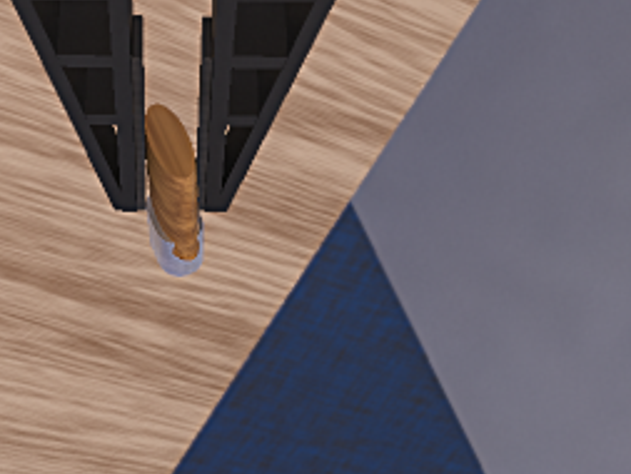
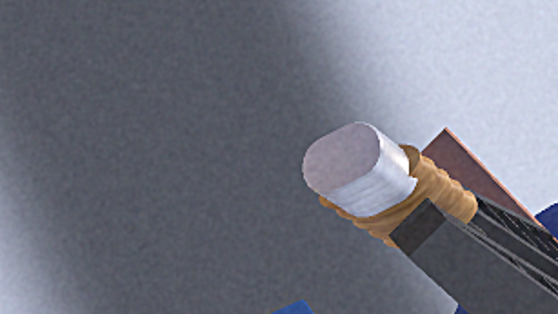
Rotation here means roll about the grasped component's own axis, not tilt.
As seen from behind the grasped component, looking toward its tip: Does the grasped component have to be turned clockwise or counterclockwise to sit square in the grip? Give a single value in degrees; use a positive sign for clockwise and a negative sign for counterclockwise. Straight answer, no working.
21.3
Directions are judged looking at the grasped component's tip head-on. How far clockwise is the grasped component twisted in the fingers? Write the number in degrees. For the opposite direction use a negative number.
21.3
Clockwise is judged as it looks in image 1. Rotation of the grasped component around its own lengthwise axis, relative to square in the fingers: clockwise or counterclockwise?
Counterclockwise
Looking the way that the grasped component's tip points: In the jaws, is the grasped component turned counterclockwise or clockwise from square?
Counterclockwise
